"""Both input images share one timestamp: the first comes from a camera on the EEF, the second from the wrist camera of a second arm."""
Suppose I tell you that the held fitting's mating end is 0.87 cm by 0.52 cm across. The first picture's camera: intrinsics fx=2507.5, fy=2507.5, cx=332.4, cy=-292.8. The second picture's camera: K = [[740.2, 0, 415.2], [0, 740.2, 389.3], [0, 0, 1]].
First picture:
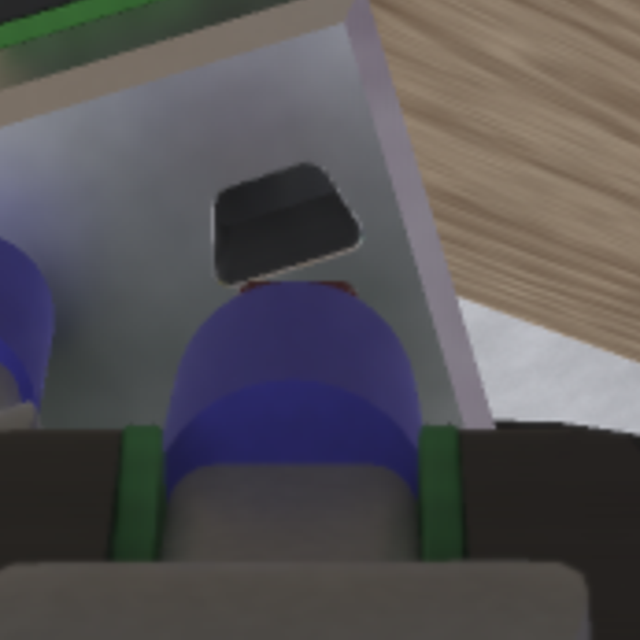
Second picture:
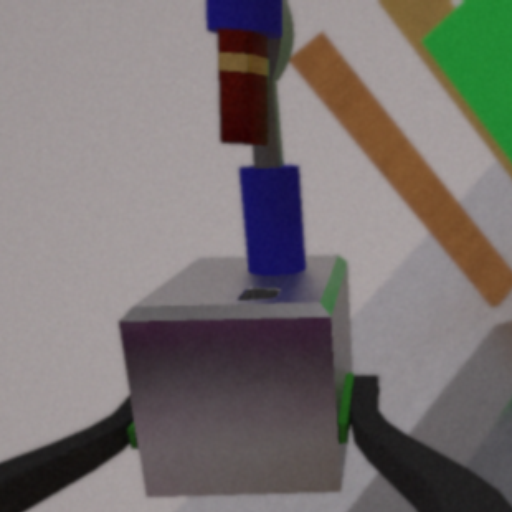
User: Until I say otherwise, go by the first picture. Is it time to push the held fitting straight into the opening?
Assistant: Not yet. Tilt the held fitting's back end 3 degrees to the right and 3 degrees toward the bottom of the picture, pivoting on its tip. Twist it 17 degrees anticlockwise, as seen from its back end. Then guide it straight in.
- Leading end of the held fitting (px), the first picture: (296, 328)
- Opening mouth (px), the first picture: (279, 222)
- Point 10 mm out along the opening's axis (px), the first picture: (286, 261)
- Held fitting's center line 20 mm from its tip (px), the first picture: (294, 423)
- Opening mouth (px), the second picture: (260, 293)
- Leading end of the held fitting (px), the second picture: (246, 144)
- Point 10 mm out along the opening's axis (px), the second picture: (254, 234)
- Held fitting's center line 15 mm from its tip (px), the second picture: (245, 42)
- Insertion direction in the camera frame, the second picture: [0.01, 0.94, 0.35]
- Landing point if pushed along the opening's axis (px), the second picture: (259, 293)
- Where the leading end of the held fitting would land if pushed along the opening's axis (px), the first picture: (278, 223)
